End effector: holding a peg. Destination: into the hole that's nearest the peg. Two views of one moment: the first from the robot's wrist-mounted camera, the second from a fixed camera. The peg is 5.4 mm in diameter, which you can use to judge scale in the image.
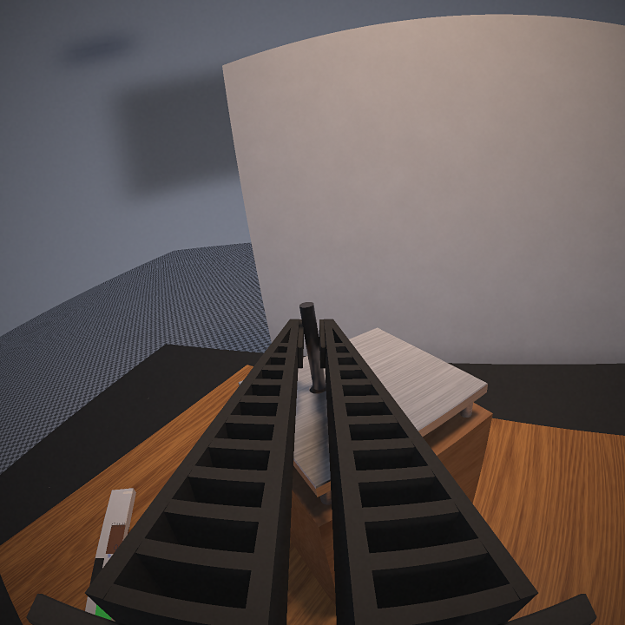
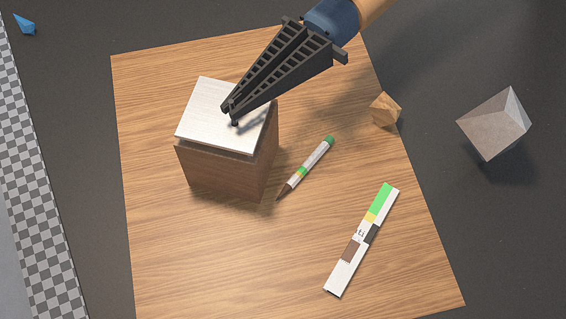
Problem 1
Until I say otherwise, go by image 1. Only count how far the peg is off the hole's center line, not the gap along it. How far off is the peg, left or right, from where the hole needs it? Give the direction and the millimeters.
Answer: 0.7 mm right
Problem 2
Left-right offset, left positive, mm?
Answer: -0.7 mm
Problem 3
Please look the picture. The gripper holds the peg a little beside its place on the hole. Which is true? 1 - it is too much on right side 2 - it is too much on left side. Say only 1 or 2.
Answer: 1
